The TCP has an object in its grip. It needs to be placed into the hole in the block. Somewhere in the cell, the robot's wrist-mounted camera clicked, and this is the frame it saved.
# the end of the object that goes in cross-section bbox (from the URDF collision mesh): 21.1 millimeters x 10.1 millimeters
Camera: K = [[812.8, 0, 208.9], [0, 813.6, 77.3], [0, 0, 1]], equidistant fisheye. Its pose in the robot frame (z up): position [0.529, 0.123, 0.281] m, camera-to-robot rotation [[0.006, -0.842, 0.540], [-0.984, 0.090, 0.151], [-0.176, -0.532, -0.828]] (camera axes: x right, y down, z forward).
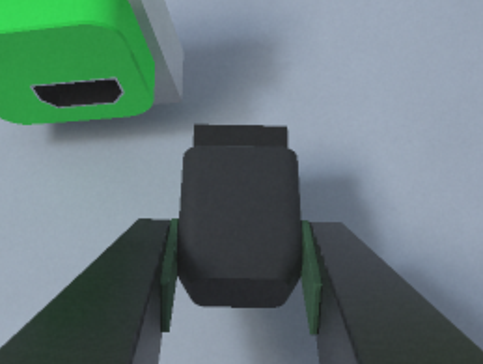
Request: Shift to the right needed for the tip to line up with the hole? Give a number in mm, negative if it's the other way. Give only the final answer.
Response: -39.1
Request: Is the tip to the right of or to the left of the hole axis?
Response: right
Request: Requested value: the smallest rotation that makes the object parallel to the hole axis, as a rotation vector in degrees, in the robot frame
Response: [0, -14, -1]
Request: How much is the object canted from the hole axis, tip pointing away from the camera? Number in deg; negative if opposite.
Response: 14
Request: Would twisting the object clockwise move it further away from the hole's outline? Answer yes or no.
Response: Yes
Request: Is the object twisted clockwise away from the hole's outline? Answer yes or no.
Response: Yes
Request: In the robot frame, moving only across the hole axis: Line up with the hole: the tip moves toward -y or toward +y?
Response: +y
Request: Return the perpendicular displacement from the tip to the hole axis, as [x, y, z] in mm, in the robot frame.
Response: [0.0, 40.6, -0.7]
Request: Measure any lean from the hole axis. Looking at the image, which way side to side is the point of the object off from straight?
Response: Right
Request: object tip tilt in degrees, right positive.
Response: 2
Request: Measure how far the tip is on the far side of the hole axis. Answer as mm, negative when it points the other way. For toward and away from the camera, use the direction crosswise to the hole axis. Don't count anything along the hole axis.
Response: -11.0
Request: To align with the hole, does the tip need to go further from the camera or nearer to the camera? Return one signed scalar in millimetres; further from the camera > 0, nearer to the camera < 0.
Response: 11.0
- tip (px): (240, 139)
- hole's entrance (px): (79, 93)
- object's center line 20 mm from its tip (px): (239, 208)
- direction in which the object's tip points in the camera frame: [0.03, -0.69, 0.73]
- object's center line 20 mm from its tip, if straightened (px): (241, 219)
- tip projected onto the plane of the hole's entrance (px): (239, 77)
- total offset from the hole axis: 40.6 mm
